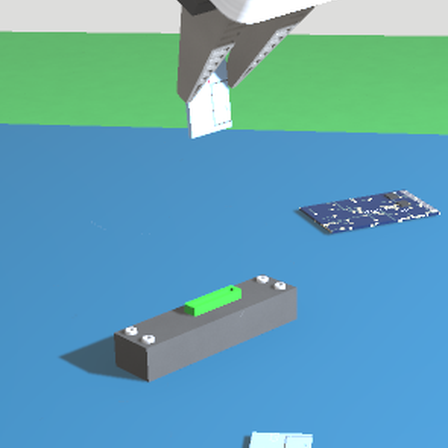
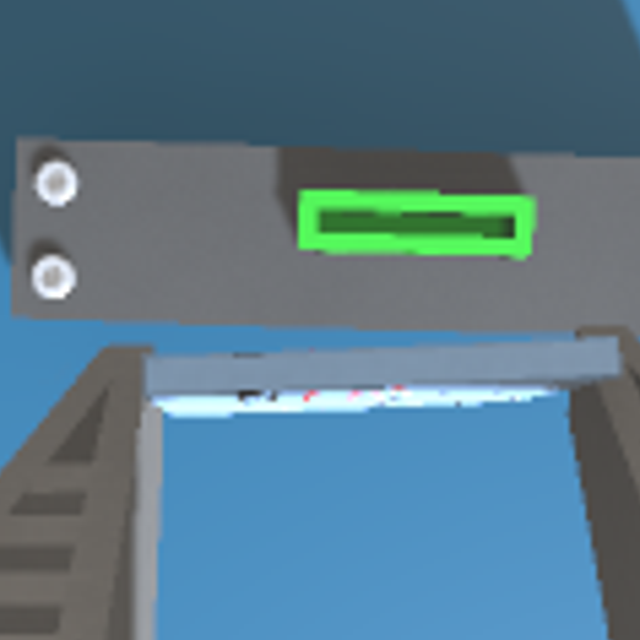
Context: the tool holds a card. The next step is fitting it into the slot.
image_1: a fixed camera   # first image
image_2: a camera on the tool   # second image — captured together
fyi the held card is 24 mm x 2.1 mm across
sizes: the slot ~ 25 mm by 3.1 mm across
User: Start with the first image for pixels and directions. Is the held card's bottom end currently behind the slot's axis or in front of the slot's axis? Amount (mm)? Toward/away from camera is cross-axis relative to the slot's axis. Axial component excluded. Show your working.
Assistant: Leading end at [210, 132], slot at [213, 296]
Gap along the axis ≈ 84.2 mm
Pushed straight in, it lands at [216, 313]
Its miss has a component of 17.3 px toward the viewer
Scale that way ≈ 0.9 px/mm
Offset = 17.3 / 0.9 = 19.2 mm
Final answer: in front, 19.2 mm

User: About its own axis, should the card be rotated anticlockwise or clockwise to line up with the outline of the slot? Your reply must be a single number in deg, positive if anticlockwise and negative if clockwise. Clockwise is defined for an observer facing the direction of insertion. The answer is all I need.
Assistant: -4

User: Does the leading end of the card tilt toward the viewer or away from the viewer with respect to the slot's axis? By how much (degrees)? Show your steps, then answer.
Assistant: If it were straight, the card would be seen about 73° from end-on
It's seen about 79° from end-on
Its tail end leans 79 - 73 = 6° away from the viewer, so its leading end points toward the viewer
Final answer: toward, 6°

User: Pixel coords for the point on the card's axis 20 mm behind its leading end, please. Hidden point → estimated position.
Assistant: [206, 85]

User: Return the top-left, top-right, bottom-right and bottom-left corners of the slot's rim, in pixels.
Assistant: [190, 303], [230, 287], [235, 289], [194, 305]

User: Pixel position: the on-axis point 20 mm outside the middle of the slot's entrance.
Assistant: [211, 256]

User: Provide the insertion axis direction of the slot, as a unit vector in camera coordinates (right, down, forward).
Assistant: [0.04, 0.92, 0.40]

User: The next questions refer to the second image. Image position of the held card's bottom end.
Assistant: [345, 394]

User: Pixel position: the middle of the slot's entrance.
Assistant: [416, 222]

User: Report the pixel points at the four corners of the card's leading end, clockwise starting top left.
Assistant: [173, 385], [513, 371], [515, 400], [174, 415]

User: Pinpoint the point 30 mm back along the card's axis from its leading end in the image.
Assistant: [381, 370]

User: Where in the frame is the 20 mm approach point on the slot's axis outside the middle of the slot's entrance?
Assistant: [431, 216]

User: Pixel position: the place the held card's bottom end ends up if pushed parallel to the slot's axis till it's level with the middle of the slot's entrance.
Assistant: [320, 344]
